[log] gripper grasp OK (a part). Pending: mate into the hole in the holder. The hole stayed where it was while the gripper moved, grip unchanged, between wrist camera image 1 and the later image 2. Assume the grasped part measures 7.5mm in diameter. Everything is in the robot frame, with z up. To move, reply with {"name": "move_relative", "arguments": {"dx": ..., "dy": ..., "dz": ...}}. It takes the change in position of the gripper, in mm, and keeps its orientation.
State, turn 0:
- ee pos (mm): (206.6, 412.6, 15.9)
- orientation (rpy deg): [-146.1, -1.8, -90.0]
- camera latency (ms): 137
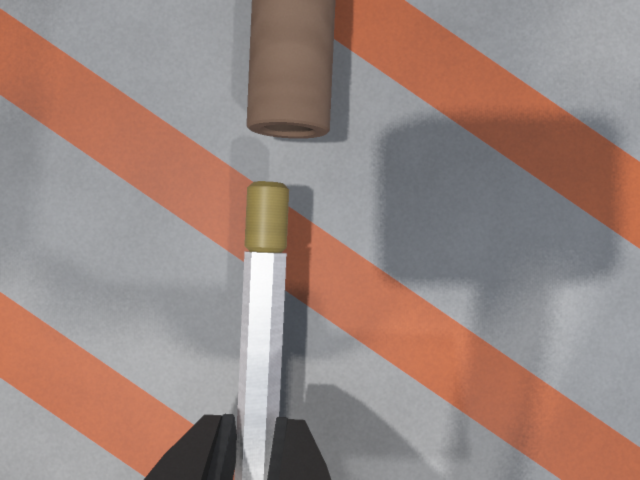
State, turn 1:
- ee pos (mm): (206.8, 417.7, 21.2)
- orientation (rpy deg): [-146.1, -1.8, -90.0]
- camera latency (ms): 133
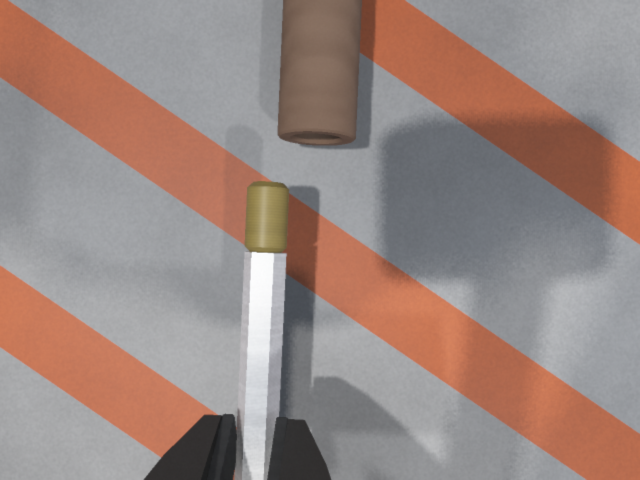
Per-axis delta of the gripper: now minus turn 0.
(0.2, 5.1, 5.3)

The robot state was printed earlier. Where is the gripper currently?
(206.8, 417.7, 21.2)
